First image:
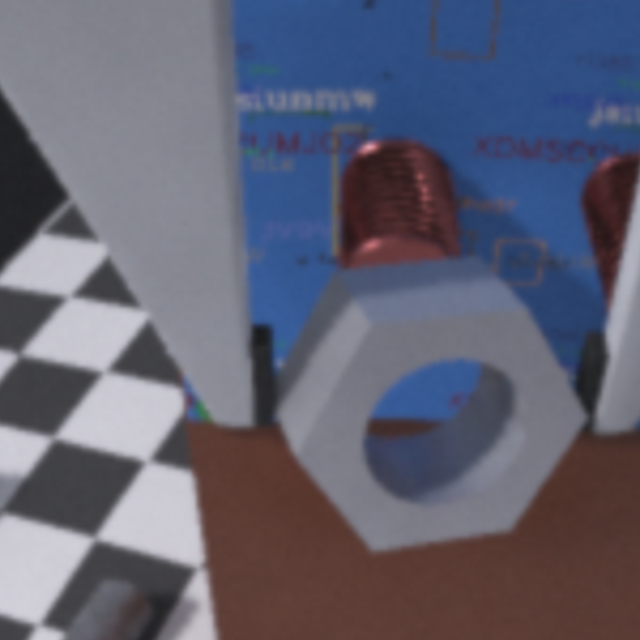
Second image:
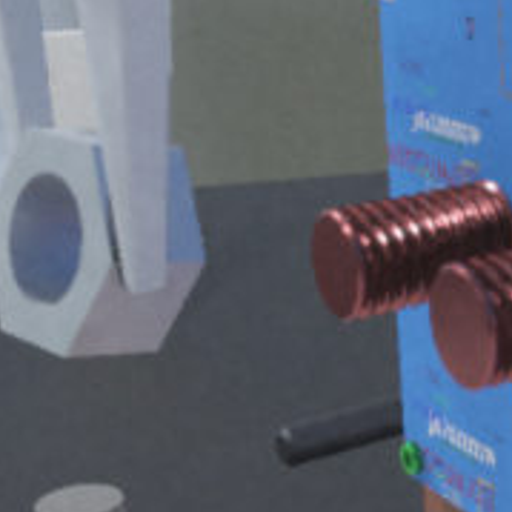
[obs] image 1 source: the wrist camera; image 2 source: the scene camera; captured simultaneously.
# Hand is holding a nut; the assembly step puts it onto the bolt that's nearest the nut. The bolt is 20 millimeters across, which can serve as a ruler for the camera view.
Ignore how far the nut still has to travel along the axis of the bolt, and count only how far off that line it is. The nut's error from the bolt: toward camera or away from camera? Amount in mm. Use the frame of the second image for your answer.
Toward camera, 2.2 mm.

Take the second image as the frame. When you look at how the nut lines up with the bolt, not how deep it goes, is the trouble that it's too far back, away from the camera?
No

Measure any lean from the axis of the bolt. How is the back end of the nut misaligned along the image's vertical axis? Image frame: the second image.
Tilted up

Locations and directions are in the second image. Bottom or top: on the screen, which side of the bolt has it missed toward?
top

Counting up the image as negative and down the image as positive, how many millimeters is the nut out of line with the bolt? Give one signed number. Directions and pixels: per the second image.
-10.5 mm

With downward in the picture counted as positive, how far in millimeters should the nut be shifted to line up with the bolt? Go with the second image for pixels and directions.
+10.5 mm

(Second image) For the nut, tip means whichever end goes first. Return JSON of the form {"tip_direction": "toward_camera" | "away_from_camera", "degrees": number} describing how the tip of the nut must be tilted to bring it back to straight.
{"tip_direction": "toward_camera", "degrees": 18}

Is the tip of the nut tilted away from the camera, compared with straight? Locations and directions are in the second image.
Yes
